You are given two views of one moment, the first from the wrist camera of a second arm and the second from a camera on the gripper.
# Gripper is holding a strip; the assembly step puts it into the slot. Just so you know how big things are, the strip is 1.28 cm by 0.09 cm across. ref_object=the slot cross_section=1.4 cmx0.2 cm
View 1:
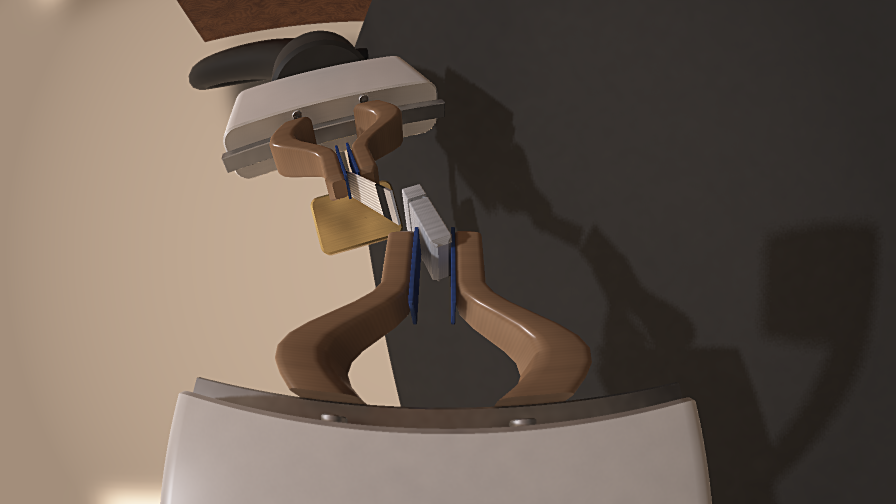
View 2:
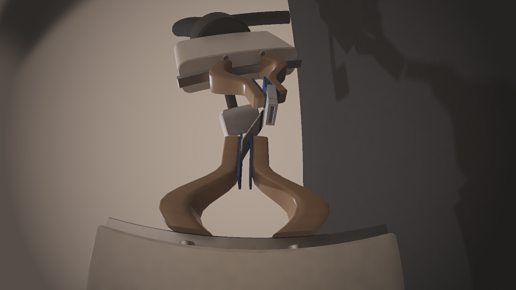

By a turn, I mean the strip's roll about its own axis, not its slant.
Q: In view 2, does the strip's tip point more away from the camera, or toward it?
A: Away
